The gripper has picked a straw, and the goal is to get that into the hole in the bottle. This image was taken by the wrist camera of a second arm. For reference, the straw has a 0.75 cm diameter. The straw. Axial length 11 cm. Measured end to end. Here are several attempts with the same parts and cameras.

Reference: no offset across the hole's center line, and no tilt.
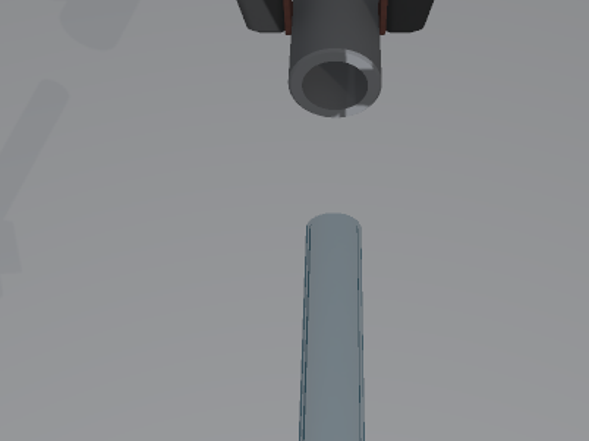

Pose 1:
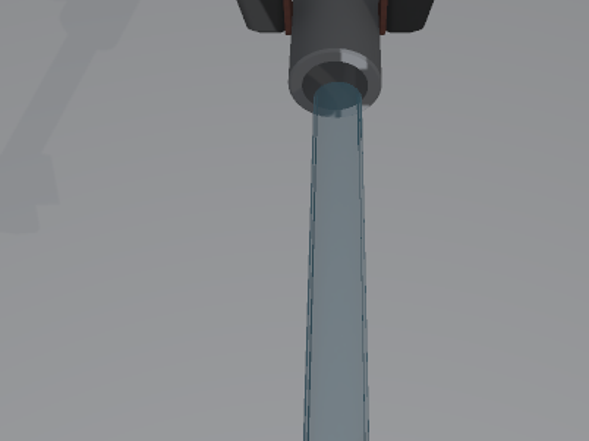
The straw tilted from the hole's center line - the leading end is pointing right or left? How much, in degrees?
0 degrees
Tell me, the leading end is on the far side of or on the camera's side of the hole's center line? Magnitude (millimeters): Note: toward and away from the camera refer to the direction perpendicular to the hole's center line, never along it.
0.0 mm
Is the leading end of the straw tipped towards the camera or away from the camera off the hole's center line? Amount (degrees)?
0 degrees
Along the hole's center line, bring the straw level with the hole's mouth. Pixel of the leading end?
[337, 86]
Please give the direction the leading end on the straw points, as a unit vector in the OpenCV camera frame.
[0.00, -0.80, 0.59]

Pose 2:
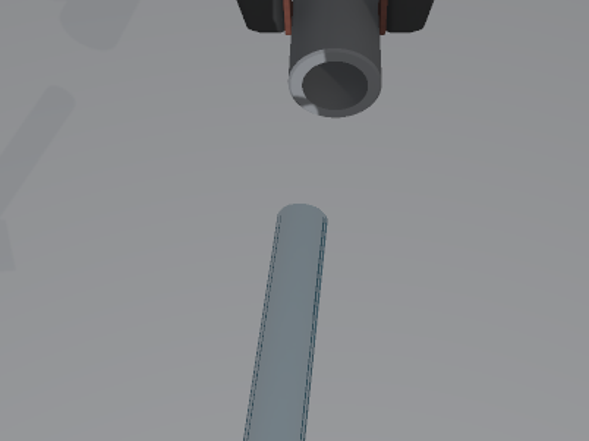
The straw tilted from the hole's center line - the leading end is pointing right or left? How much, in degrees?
4 degrees right
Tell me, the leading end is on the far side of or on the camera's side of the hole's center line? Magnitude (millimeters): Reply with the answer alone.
7.4 mm to the far side
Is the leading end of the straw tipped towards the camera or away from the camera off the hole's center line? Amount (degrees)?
1 degree away
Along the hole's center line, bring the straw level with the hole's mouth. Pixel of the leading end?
[306, 118]
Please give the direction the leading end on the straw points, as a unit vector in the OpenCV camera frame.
[0.07, -0.79, 0.61]

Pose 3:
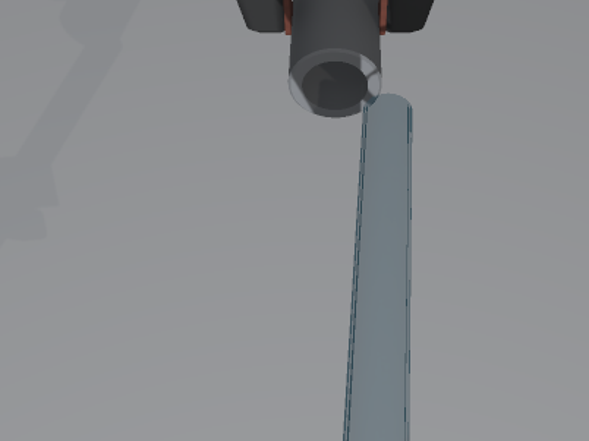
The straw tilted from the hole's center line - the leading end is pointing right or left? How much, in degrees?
3 degrees right
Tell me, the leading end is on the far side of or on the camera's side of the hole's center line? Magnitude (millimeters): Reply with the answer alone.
0.2 mm to the camera's side
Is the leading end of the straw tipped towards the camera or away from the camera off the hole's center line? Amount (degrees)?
0 degrees
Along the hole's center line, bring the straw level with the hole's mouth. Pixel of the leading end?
[386, 84]
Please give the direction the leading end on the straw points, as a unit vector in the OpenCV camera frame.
[0.06, -0.81, 0.59]

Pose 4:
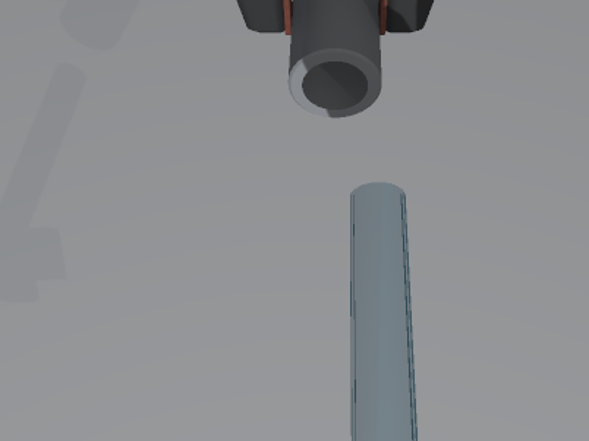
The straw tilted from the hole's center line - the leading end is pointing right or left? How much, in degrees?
0 degrees
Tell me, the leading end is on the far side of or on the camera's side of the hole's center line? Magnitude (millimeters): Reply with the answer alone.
3.4 mm to the camera's side
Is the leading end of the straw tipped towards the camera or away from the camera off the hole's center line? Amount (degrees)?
6 degrees towards
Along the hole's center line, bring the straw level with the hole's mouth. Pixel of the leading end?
[373, 69]
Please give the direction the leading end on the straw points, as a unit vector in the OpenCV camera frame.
[0.00, -0.86, 0.51]

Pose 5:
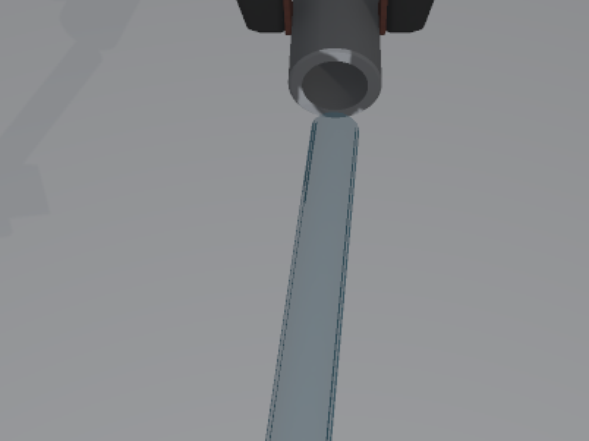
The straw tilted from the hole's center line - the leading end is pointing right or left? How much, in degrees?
4 degrees right
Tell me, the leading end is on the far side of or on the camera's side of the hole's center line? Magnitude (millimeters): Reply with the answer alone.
3.4 mm to the far side
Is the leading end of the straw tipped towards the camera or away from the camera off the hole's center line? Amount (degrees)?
3 degrees away
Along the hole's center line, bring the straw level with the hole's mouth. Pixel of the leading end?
[335, 102]
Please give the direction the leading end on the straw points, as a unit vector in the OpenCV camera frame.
[0.08, -0.77, 0.64]

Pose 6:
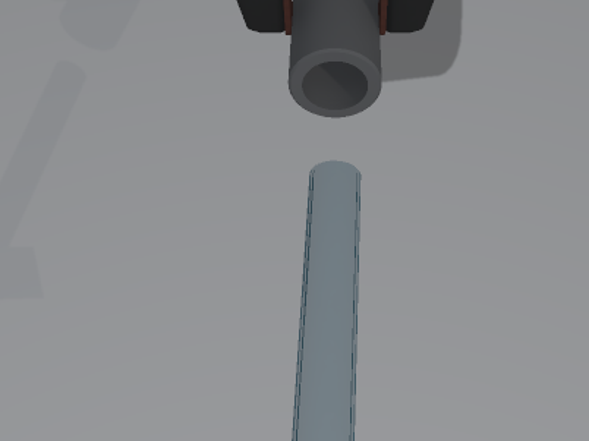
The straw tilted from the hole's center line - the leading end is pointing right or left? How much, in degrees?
2 degrees right
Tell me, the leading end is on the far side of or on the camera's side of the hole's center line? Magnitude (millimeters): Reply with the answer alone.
1.6 mm to the far side
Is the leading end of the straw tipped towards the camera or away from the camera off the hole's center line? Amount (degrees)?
5 degrees towards
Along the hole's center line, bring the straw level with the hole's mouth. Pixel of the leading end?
[335, 93]
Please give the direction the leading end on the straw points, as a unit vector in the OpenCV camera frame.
[0.03, -0.85, 0.52]
